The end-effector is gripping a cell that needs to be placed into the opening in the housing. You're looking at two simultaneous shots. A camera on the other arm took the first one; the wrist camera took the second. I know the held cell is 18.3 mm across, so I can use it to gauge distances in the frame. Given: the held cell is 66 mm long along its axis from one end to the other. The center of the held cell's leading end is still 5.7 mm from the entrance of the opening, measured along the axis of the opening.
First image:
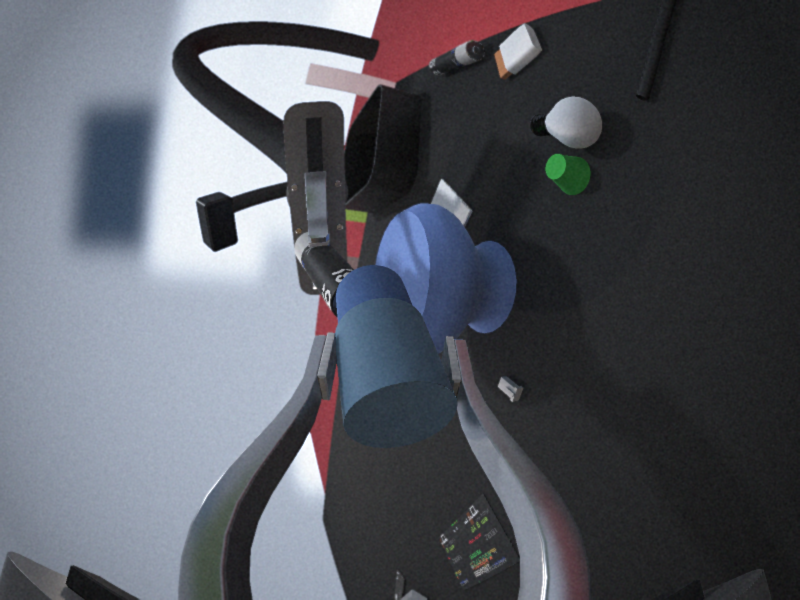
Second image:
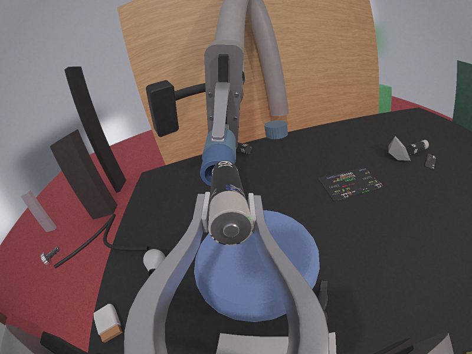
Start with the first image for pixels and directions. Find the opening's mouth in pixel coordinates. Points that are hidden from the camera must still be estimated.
(370, 295)
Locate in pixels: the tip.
(352, 301)
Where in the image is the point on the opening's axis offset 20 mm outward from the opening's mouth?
(364, 268)
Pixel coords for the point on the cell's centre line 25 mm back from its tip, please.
(332, 275)
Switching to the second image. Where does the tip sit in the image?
(224, 172)
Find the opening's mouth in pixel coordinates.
(217, 174)
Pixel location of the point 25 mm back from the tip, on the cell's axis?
(226, 187)
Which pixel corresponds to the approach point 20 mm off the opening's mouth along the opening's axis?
(214, 193)
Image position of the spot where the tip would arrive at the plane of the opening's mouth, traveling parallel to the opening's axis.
(225, 168)
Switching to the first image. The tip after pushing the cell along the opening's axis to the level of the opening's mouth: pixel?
(354, 309)
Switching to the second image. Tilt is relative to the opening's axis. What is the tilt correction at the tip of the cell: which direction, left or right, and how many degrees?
Right, 3°
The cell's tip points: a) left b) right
a
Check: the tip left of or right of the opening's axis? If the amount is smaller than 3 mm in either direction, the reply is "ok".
right
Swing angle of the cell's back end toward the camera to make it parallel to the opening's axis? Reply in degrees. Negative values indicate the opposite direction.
-17
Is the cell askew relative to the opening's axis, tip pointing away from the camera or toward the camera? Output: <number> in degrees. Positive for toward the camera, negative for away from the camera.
-17
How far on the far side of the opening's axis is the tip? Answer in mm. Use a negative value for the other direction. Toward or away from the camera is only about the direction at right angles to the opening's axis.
-6.9
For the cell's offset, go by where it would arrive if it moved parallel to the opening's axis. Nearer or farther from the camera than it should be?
nearer
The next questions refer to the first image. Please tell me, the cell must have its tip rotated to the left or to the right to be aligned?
To the left.
